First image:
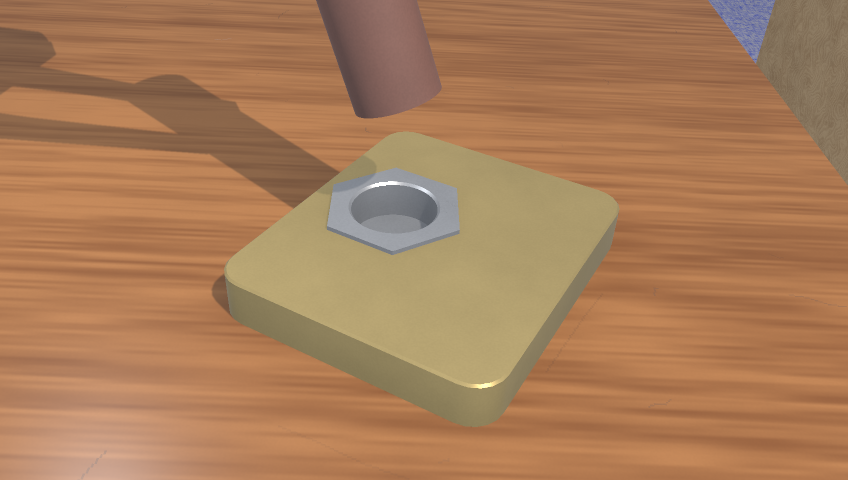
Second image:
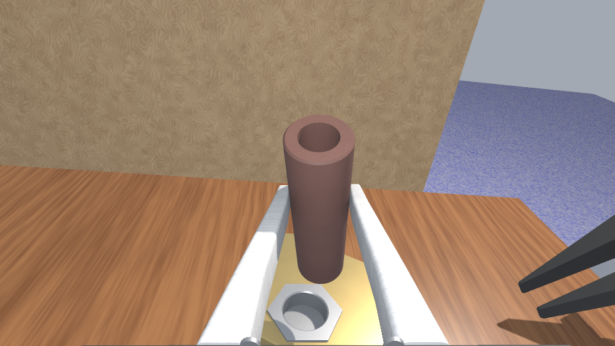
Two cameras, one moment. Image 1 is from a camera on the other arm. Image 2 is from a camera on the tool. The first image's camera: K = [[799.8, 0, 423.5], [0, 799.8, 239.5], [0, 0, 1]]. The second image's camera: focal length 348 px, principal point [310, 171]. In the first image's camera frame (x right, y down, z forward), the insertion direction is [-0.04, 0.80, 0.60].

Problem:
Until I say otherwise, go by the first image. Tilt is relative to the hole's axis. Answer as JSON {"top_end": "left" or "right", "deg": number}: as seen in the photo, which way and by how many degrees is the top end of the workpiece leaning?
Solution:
{"top_end": "left", "deg": 18}
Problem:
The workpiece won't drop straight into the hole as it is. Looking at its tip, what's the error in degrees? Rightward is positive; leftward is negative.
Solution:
+18°
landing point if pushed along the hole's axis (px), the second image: [312, 309]
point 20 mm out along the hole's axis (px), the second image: [308, 291]
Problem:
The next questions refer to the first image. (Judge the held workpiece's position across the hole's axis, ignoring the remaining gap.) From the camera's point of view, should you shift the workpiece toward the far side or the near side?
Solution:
The far side
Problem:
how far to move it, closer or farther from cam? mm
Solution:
farther, 5.5 mm
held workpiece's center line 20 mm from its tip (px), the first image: [381, 45]
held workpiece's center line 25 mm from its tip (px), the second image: [320, 244]
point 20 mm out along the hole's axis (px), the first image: [395, 163]
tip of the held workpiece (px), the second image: [320, 261]
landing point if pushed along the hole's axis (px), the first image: [395, 214]
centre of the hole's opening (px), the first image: [394, 206]
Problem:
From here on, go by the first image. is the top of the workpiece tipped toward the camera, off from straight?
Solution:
no
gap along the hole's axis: 49.8 mm
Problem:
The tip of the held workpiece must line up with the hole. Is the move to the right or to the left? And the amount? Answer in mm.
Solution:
0.5 mm left
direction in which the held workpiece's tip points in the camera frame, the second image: [0.03, 0.66, 0.75]
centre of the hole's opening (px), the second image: [305, 309]
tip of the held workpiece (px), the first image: [398, 99]
